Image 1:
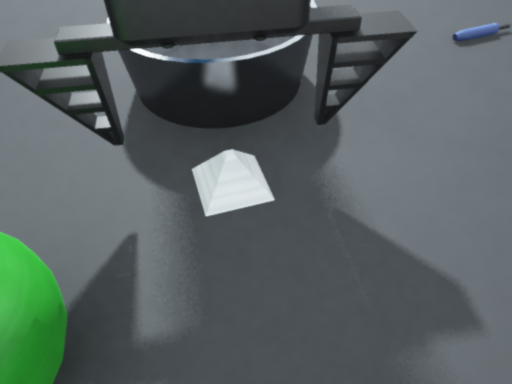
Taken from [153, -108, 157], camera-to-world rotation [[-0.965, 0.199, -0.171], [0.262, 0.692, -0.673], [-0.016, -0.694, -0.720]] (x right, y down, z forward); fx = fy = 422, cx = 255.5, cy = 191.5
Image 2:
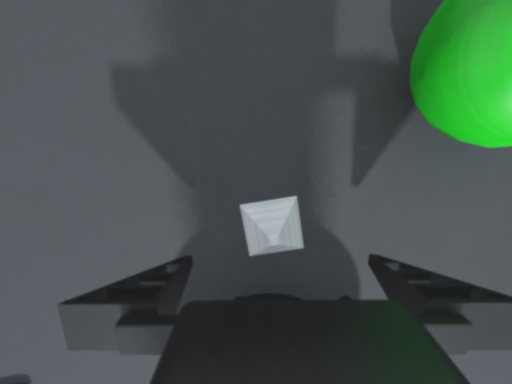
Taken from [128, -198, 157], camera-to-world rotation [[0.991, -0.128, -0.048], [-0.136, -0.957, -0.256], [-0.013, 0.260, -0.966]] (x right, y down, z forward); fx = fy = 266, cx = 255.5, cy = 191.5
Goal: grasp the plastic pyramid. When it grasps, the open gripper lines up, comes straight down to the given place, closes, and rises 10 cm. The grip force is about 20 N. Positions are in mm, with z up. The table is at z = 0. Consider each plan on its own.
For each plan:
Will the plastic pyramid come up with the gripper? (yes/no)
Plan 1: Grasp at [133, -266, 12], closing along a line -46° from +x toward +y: no
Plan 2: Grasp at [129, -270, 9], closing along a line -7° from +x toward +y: no
